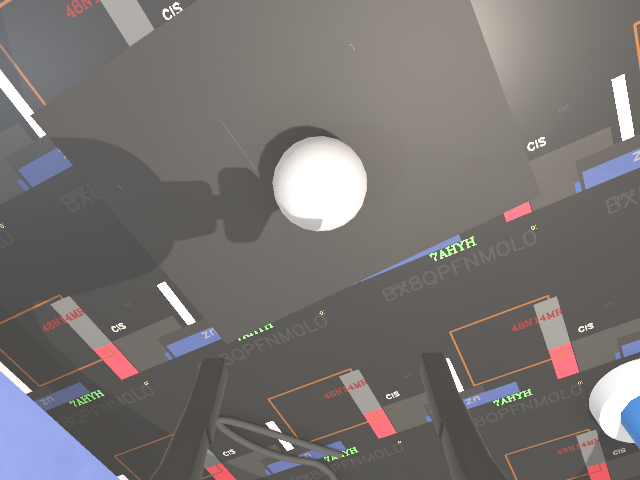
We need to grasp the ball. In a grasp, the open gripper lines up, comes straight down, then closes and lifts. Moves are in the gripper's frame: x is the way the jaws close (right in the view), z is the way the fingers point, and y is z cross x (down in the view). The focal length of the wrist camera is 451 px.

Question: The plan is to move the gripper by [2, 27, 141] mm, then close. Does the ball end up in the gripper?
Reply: No.

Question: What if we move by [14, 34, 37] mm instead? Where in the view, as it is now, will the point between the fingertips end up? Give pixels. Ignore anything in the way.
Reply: [353, 362]

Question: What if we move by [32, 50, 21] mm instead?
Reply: [395, 415]

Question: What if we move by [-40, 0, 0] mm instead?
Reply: [210, 367]

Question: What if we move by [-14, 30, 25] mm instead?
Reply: [291, 376]
